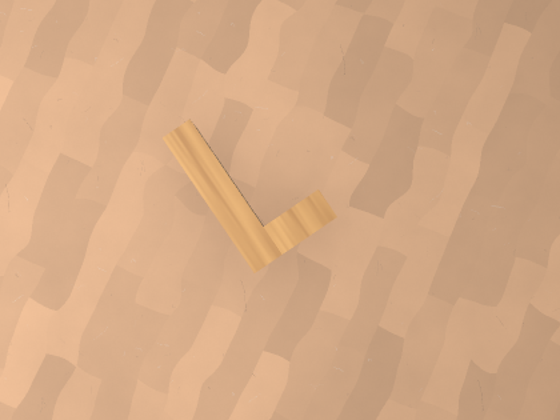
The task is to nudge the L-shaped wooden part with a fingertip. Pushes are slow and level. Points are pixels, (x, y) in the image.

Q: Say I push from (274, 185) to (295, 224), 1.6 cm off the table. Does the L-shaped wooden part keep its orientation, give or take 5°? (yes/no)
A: no
